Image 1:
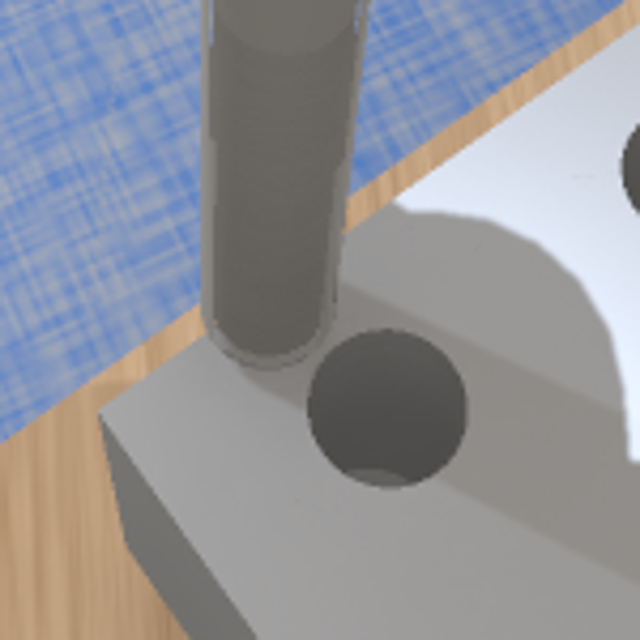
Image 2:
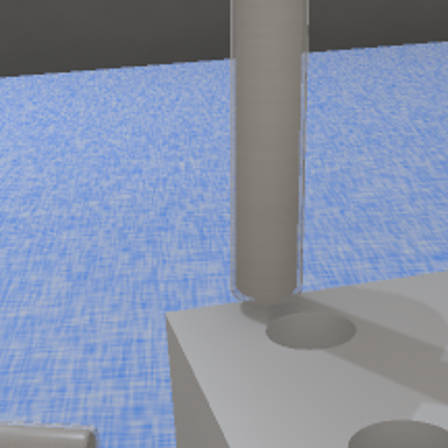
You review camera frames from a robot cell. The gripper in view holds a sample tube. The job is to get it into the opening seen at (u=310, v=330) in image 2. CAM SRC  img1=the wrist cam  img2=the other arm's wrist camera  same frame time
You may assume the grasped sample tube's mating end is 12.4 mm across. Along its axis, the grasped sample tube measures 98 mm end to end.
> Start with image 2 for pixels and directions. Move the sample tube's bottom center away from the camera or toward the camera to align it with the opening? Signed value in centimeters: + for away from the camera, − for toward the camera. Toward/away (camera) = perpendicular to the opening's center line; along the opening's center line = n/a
-1.18

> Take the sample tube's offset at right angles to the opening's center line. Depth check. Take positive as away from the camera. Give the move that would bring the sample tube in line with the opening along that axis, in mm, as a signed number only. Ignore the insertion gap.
-11.8

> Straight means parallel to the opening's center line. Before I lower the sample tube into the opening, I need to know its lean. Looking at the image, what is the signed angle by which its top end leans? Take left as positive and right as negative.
-3°

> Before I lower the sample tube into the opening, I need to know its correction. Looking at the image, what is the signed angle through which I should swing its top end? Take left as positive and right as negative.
3°

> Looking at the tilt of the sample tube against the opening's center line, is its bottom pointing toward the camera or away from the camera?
toward
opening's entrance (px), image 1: (387, 407)
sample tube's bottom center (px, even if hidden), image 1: (267, 309)
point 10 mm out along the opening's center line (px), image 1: (392, 370)
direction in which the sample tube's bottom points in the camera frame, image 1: [-0.03, 0.61, 0.79]
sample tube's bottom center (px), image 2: (265, 294)
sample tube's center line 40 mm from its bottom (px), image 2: (268, 60)
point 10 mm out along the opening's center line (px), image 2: (309, 273)
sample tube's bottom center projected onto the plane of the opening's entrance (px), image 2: (266, 302)
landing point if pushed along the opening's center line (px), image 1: (267, 315)

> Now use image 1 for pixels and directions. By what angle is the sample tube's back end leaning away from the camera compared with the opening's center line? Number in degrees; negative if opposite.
4

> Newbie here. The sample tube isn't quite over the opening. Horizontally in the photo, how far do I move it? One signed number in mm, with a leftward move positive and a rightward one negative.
-11.5 mm

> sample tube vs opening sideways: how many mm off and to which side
11.5 mm, left
